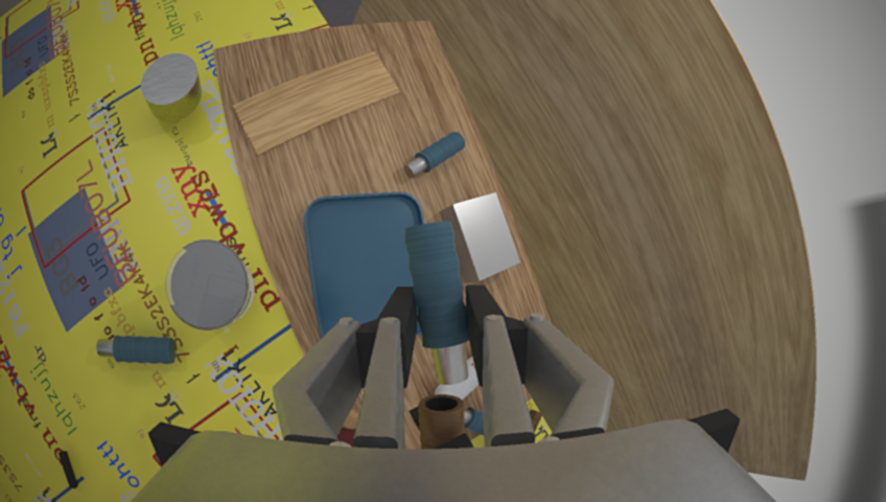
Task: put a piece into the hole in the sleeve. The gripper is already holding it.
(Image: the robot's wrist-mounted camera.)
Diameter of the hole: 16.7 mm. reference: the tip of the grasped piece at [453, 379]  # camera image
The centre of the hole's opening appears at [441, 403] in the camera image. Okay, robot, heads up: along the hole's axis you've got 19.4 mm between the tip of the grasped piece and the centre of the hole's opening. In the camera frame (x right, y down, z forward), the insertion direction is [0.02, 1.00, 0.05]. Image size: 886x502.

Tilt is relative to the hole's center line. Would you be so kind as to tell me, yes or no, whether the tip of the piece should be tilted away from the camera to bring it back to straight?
Yes
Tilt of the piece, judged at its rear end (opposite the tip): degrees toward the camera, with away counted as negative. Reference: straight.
-3.1°
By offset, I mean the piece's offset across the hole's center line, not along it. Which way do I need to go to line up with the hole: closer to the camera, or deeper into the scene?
Deeper into the scene.
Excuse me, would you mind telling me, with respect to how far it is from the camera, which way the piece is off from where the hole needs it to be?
Too near the camera
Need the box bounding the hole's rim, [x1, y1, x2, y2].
[425, 396, 456, 410]
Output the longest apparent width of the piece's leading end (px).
31 px
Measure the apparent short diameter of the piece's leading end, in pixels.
10 px
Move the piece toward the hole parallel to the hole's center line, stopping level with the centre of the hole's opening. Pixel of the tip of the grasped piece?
[453, 413]
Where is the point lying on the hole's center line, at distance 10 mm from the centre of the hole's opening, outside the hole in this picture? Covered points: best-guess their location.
[440, 386]
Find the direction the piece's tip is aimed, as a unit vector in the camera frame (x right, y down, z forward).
[0.16, 0.99, -0.01]
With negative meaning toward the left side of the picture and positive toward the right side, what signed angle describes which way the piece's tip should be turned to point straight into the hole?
-8.0°
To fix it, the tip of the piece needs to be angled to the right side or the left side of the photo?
It needs to be angled to the left side.
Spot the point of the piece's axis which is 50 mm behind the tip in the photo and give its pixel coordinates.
[436, 278]
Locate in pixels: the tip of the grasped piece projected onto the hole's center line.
[440, 370]
